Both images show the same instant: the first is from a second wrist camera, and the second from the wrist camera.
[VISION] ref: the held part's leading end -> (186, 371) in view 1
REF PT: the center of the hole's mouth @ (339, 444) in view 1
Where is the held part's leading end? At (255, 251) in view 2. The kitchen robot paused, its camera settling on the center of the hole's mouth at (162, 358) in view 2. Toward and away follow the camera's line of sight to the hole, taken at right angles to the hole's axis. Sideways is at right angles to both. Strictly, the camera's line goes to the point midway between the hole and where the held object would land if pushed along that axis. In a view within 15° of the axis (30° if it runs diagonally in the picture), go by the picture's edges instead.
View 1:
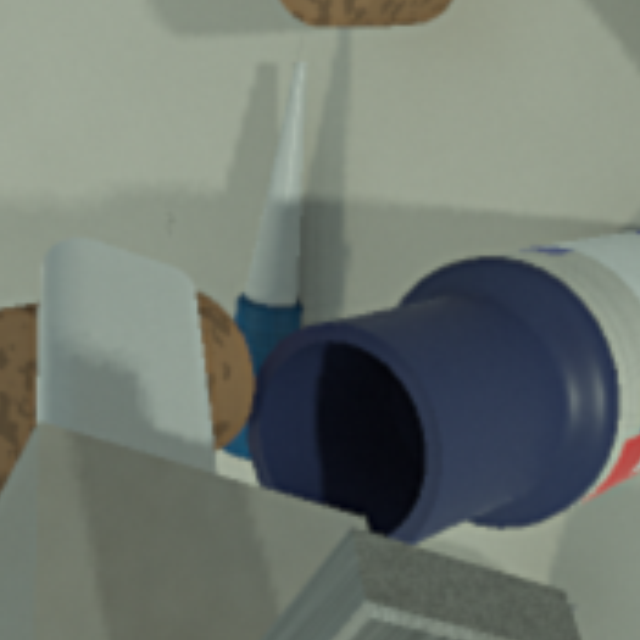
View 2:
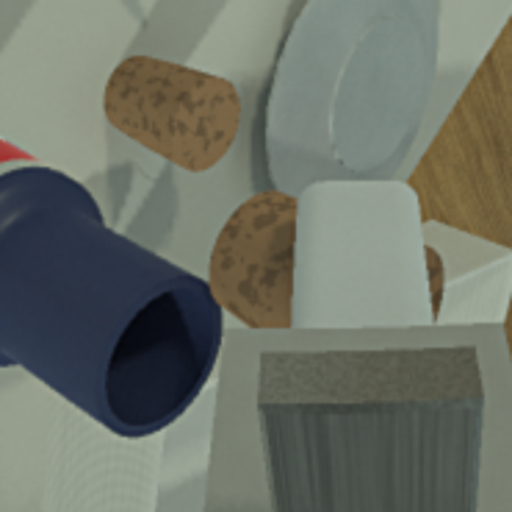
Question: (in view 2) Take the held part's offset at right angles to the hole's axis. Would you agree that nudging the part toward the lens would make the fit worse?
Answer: No

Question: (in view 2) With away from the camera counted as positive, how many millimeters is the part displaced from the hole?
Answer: 7.1 mm

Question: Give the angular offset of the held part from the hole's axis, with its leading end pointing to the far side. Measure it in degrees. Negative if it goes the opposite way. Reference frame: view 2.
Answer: 2.0

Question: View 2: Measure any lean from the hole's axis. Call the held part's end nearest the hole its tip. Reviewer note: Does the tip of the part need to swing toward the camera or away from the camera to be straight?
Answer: The tip needs to swing 2.0° toward the camera.

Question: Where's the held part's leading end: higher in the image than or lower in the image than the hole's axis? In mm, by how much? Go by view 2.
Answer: 23.8 mm higher

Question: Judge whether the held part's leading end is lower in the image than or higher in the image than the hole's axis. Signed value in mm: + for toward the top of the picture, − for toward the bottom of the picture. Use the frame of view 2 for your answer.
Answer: 23.8

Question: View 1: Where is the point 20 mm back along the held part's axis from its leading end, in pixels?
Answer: (80, 402)

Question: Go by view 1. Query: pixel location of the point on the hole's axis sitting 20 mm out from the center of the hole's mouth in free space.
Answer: (233, 478)

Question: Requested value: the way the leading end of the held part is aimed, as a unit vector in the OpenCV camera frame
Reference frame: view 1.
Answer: [0.71, -0.23, 0.66]

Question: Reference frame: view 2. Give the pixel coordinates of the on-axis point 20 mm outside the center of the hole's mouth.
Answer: (254, 412)

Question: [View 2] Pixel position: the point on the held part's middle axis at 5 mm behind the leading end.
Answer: (276, 262)

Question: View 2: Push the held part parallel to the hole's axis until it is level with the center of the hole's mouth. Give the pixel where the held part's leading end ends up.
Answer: (247, 247)

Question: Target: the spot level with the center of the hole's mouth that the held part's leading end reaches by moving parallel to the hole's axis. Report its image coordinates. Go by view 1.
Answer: (195, 369)

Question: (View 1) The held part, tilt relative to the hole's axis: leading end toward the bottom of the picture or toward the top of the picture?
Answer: up

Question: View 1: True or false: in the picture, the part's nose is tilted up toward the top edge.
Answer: True
